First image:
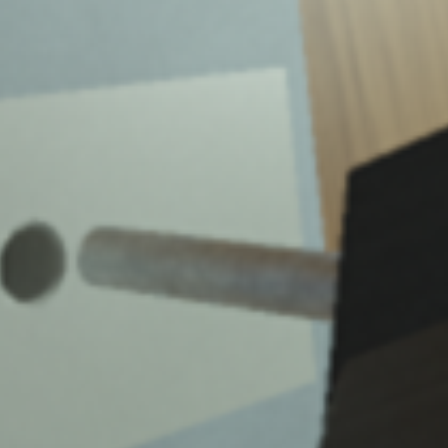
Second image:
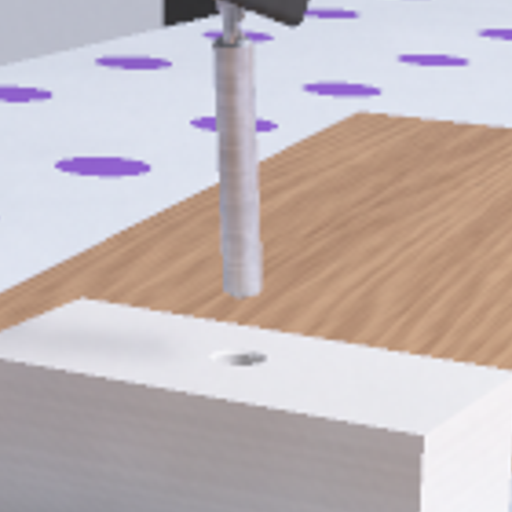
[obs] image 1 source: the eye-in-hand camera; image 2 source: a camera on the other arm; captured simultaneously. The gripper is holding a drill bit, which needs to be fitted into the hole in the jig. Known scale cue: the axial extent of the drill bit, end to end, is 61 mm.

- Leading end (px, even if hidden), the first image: (96, 255)
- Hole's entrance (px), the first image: (31, 264)
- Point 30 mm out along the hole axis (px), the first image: (318, 246)
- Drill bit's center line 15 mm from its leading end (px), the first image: (239, 274)
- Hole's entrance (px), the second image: (238, 357)
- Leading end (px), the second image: (243, 291)
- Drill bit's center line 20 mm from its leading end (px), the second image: (235, 111)
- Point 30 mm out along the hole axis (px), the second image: (244, 82)
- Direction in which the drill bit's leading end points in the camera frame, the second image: [0.00, 0.83, 0.56]
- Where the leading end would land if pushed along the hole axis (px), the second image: (241, 357)
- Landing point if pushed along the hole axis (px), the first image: (34, 259)
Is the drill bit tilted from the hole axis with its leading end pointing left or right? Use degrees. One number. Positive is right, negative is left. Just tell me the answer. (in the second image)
3
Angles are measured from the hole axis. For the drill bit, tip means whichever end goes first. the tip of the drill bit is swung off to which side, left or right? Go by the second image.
right
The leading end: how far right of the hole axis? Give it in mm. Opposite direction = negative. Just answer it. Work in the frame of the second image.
0.4
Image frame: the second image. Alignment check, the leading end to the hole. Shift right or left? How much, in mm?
0.4 mm left
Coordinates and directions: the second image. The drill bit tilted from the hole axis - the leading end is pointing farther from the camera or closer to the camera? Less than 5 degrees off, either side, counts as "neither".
Farther
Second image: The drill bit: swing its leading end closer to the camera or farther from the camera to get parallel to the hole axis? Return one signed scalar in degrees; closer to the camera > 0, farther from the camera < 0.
6
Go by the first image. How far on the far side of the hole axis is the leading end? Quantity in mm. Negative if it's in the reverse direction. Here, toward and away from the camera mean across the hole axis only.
0.2
